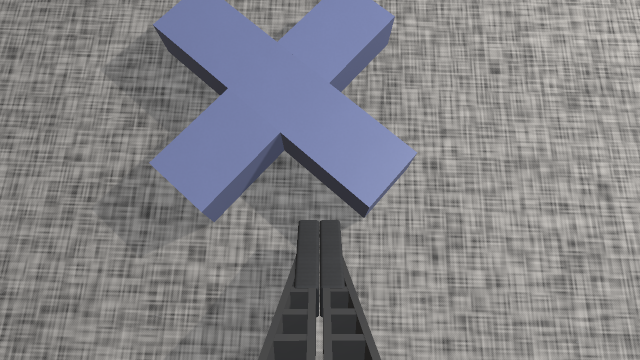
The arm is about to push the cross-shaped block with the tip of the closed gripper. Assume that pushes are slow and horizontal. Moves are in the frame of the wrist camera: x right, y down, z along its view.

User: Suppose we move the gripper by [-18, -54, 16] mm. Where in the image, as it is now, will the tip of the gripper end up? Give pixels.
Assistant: [275, 95]

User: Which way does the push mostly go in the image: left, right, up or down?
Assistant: up

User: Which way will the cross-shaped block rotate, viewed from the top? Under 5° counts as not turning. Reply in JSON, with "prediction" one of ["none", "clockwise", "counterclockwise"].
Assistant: {"prediction": "none"}

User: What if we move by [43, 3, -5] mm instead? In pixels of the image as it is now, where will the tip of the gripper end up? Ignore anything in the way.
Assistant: [442, 244]

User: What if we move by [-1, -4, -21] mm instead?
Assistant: [317, 230]

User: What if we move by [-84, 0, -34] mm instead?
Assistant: [24, 249]

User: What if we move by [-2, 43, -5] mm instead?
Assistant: [312, 358]
